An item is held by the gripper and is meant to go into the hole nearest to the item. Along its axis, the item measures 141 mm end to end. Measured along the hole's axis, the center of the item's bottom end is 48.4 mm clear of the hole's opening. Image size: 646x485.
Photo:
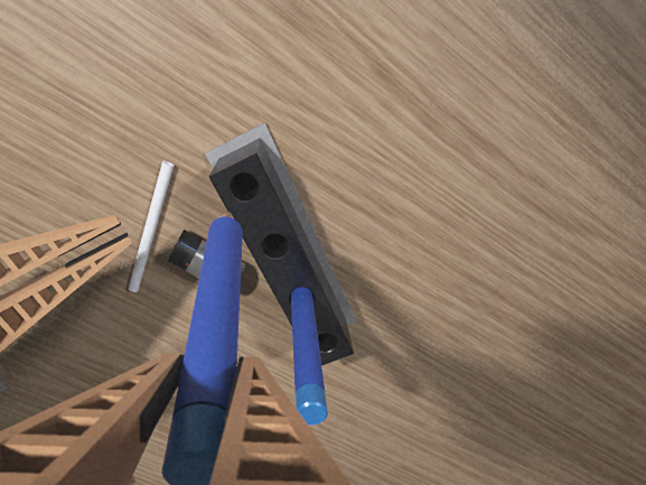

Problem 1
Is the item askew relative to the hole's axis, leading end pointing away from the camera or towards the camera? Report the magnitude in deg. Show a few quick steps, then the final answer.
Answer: Leading end at [228, 211]
50 mm back along its center line: [222, 262]
If it were straight, that would be at [214, 255]
The difference has a component of 5.2 px away from the camera
At about 2.4 px/mm, that's 5.2 / 2.4 = 2.2 mm
Its rear end leans asin(2.2 / 50) = 3° that way, so its leading end points towards the camera
Final answer: towards, 3°
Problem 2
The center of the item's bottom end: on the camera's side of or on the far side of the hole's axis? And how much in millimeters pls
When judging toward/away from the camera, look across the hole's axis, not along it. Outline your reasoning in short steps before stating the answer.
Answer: Leading end at [228, 211], hole at [244, 187]
Gap along the axis ≈ 48.4 mm
Pushed straight in, it lands at [236, 184]
Its miss has a component of 0.9 px towards the camera
Scale that way ≈ 1.73 px/mm
Offset = 0.9 / 1.73 = 0.5 mm
Final answer: camera's side, 0.5 mm
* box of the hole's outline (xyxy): [230, 173, 258, 201]
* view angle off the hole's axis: 16°
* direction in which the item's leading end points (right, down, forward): [-0.06, -0.57, 0.82]
